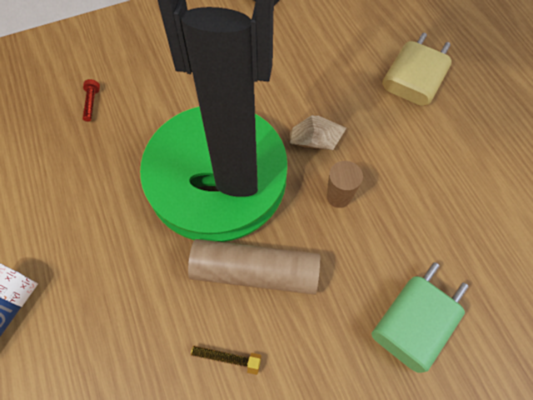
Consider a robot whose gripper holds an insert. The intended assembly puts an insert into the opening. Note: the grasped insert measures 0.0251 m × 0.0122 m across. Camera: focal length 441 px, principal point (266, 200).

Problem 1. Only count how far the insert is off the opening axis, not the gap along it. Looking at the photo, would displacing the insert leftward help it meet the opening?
Yes
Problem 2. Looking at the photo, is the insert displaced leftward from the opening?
No
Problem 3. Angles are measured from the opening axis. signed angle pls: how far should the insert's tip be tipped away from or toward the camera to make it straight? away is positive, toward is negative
+2°
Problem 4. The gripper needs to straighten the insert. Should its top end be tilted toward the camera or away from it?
toward
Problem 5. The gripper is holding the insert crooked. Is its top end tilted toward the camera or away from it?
away
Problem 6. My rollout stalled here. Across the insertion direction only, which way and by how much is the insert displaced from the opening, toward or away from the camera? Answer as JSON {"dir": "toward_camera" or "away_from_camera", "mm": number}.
{"dir": "toward_camera", "mm": 10}
